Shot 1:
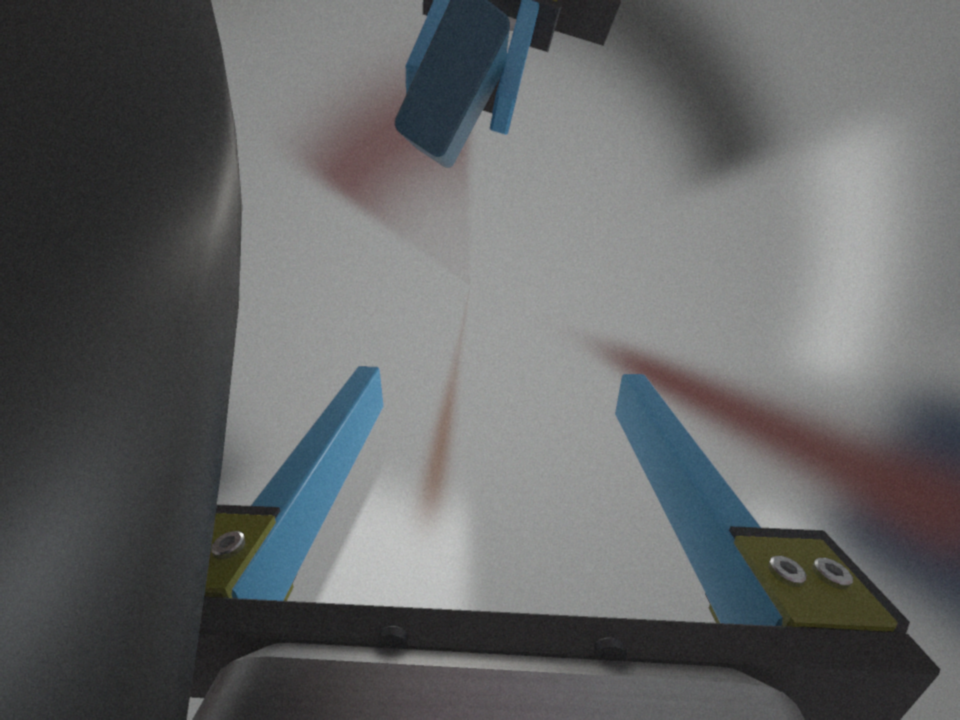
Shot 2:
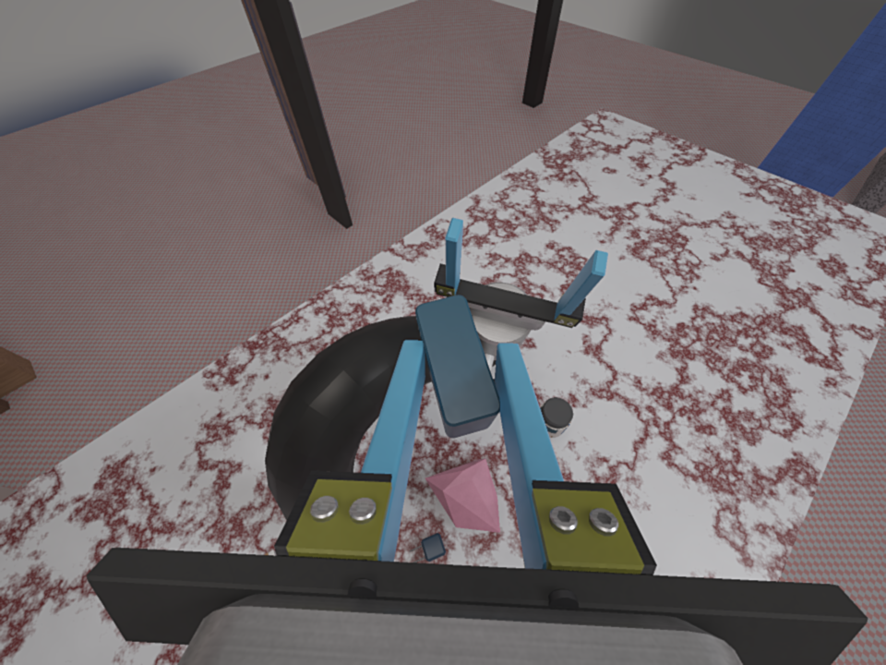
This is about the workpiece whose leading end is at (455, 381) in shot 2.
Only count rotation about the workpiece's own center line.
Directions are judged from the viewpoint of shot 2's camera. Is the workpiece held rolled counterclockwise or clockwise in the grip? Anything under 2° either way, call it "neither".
Counterclockwise

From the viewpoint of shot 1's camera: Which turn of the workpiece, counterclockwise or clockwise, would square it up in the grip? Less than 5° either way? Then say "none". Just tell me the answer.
Counterclockwise

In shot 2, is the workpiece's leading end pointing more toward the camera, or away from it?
Away
